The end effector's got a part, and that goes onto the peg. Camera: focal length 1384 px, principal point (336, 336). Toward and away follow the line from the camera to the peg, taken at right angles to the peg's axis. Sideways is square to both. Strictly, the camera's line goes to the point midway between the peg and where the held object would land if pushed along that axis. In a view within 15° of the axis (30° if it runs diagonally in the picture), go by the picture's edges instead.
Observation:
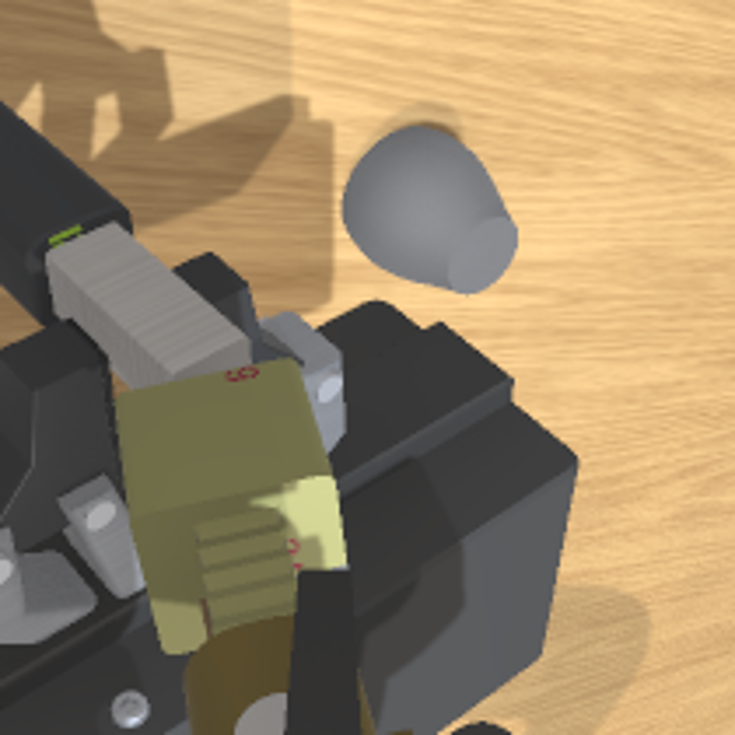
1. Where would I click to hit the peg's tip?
(214, 388)

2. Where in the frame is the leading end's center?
(219, 443)

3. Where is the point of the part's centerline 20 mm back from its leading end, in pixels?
(246, 570)

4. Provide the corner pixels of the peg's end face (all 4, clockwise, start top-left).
(171, 374), (249, 334), (253, 401), (179, 441)

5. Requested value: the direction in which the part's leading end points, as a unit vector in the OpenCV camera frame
[-0.21, -0.57, 0.79]

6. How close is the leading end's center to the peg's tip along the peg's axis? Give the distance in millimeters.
7.4 mm

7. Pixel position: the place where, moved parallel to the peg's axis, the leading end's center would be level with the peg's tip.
(181, 407)

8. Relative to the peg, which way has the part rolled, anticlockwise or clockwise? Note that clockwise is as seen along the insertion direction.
anticlockwise

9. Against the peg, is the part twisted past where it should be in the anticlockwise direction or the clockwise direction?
anticlockwise

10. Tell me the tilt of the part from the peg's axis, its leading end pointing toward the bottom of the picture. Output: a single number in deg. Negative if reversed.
-21

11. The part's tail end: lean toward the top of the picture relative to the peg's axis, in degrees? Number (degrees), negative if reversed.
-21

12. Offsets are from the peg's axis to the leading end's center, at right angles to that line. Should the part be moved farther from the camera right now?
Yes

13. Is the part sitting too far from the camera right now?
No

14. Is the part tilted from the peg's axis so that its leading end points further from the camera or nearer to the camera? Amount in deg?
18° further

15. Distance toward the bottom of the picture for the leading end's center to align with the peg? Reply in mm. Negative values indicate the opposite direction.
-4.1

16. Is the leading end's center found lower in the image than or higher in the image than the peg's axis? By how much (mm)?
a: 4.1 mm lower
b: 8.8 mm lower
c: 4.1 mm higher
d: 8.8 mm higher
a

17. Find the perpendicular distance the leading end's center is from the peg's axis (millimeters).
4.6
